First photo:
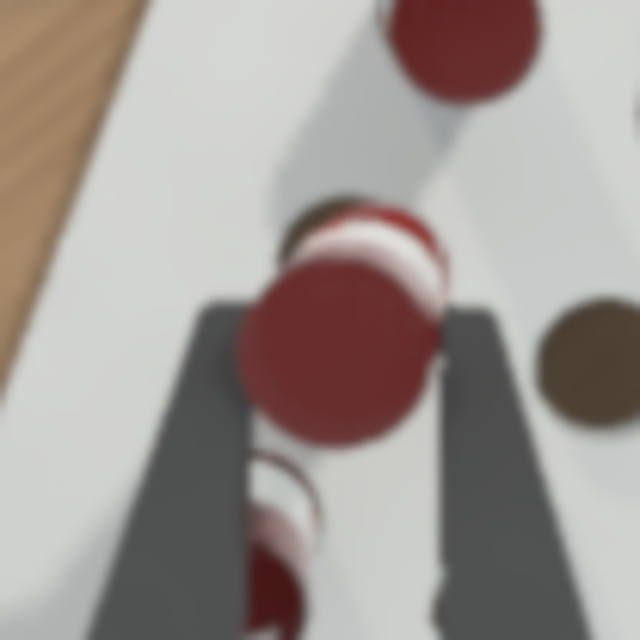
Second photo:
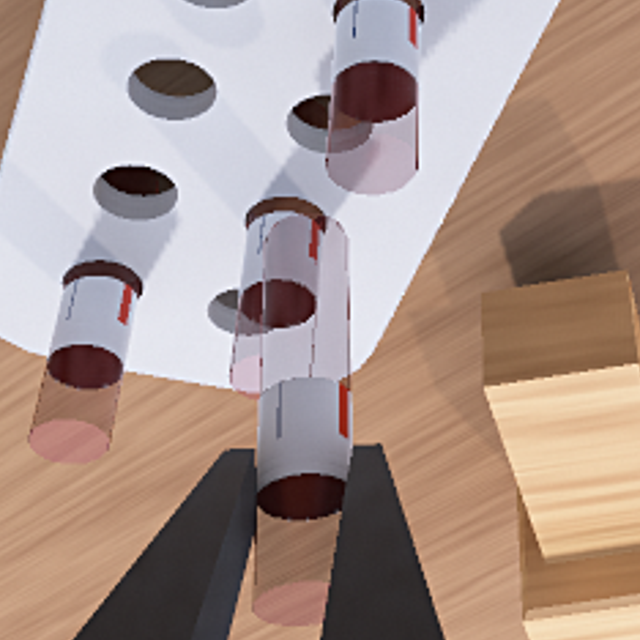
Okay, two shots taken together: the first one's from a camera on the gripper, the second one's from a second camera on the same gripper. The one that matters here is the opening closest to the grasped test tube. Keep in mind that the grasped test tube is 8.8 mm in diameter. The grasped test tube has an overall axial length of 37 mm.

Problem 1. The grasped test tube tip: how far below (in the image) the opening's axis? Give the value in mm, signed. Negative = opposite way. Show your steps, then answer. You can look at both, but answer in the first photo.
Tip at [378, 276], opening at [348, 269]
Gap along the axis ≈ 13.7 mm
Pushed straight in, it lands at [376, 242]
Its miss has a component of 27.1 px toward the top of the picture
Scale that way ≈ 15.39 px/mm
Offset = 27.1 / 15.39 = 1.8 mm
=> -1.8
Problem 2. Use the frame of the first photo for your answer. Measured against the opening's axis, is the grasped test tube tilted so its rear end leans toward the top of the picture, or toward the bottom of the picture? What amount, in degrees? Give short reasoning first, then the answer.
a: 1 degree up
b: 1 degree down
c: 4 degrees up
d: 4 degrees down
Tip at [378, 276]
30 mm back along its center line: [346, 335]
If it were straight, that would be at [383, 379]
The difference has a component of 43.4 px toward the top of the picture
At about 20.87 px/mm, that's 43.4 / 20.87 = 2.1 mm
Its rear end leans asin(2.1 / 30) = 4° that way, so its tip points toward the bottom of the picture
=> c
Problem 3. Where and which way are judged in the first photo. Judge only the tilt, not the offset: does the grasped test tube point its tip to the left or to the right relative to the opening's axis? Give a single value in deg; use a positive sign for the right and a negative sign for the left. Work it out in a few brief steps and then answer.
Tip at [378, 276]
30 mm back along its center line: [346, 335]
If it were straight, that would be at [383, 379]
The difference has a component of 37.3 px to the left
At about 21.26 px/mm, that's 37.3 / 21.26 = 1.8 mm
Its rear end leans asin(1.8 / 30) = 3° that way, so its tip points to the right
=> +3
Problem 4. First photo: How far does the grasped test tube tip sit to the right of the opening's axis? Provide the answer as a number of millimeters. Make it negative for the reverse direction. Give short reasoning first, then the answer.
Tip at [378, 276], opening at [348, 269]
Gap along the axis ≈ 13.7 mm
Pushed straight in, it lands at [376, 242]
Its miss has a component of 28.0 px to the right
Scale that way ≈ 15.56 px/mm
Offset = 28.0 / 15.56 = 1.8 mm
=> +1.8
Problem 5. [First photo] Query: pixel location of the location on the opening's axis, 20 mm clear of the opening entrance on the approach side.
[347, 325]
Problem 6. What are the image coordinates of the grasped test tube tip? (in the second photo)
[306, 235]
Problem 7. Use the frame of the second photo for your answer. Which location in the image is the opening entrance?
[329, 124]
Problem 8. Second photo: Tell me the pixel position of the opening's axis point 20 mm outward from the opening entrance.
[318, 274]
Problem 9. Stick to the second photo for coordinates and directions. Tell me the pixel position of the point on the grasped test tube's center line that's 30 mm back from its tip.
[304, 522]
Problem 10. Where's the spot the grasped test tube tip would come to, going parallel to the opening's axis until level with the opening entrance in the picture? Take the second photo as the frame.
[315, 135]
